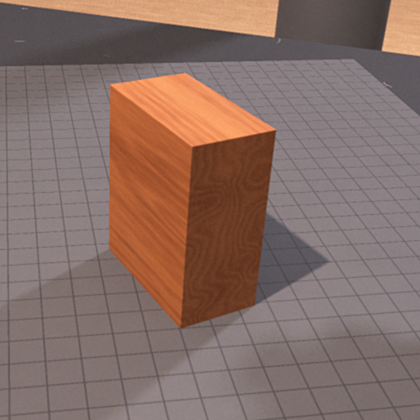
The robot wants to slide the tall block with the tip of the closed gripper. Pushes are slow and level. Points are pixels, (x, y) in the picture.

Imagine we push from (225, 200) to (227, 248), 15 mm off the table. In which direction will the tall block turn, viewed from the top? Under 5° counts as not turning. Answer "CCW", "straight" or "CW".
CW
